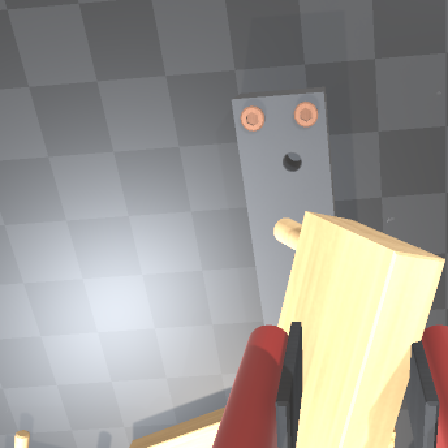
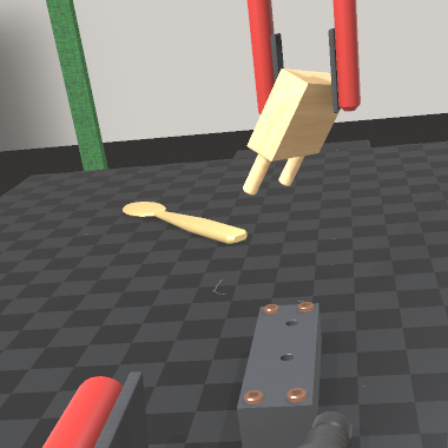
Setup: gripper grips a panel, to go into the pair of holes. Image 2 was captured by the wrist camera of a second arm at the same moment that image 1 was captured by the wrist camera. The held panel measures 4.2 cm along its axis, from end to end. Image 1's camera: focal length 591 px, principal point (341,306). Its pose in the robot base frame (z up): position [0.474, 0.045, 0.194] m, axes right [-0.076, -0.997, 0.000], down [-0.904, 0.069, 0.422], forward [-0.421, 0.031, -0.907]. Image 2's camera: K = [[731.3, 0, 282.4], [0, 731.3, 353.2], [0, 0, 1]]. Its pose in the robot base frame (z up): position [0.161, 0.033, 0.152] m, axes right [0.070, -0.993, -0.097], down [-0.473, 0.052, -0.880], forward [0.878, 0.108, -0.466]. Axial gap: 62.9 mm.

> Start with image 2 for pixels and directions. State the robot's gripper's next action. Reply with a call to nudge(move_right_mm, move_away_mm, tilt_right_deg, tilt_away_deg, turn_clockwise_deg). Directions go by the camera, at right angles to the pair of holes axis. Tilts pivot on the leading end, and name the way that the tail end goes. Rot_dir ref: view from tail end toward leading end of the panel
nudge(2.4, 0.5, -31, 5, -22)

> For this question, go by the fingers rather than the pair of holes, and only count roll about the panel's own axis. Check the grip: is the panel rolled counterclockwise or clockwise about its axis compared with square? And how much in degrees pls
17° clockwise

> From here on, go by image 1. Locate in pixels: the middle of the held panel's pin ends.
(267,299)

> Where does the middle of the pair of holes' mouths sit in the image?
(297,212)

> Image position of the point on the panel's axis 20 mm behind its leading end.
(312,335)

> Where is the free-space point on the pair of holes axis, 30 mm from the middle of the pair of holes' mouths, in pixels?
(290,244)

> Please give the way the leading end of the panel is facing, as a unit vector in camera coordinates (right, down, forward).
[-0.52, -0.34, 0.79]

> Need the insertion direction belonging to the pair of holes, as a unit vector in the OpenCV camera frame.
[0.00, -0.42, 0.91]

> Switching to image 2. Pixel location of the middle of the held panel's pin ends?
(267,187)

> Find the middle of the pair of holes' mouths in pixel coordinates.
(289,339)

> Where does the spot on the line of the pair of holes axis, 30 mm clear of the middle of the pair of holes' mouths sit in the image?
(282,270)

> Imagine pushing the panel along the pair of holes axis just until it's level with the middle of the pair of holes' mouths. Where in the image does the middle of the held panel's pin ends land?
(283,340)

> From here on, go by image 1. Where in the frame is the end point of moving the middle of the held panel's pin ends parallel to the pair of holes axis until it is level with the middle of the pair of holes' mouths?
(290,215)
